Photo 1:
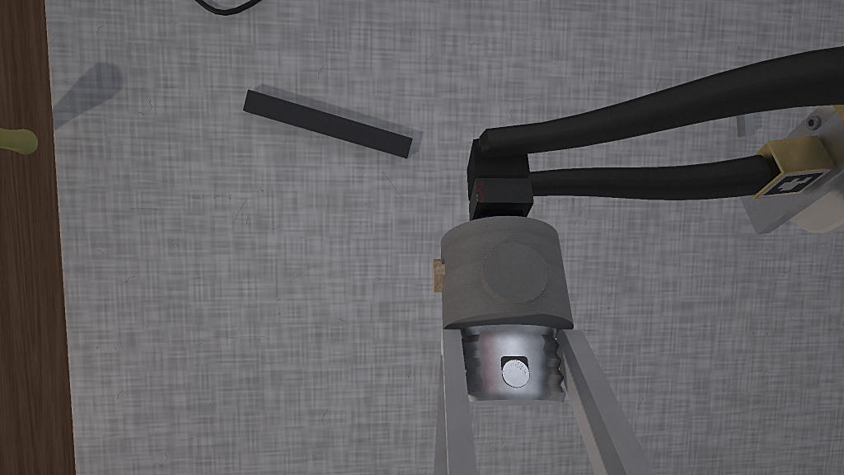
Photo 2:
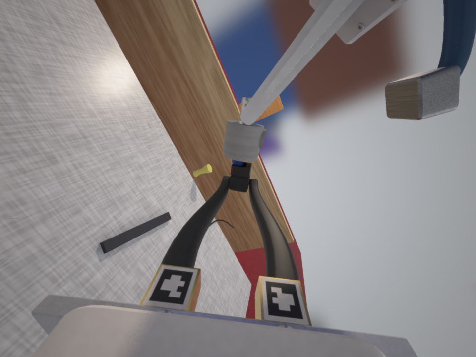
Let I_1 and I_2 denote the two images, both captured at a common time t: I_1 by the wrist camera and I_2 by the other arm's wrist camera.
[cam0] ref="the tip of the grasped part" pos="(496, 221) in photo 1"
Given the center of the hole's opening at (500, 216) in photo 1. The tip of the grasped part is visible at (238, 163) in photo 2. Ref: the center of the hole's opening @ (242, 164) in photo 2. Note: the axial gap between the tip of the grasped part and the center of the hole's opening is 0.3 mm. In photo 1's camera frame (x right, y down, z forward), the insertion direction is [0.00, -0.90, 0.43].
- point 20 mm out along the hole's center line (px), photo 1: (505, 279)
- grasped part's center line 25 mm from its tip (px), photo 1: (504, 299)
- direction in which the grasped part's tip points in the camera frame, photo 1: [0.00, -0.88, 0.48]
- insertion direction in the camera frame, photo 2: [-0.11, 0.92, 0.38]
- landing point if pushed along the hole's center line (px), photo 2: (238, 163)
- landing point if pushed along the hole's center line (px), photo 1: (496, 220)
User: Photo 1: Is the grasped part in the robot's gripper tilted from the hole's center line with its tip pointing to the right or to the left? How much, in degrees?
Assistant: 1° left
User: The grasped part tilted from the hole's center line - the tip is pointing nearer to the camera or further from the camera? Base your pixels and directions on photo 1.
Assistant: further
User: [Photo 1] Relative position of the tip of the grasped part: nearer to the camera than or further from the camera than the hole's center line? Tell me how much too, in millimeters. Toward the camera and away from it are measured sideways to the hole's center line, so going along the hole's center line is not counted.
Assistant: 3 mm further
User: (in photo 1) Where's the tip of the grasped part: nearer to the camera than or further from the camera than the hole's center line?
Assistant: further
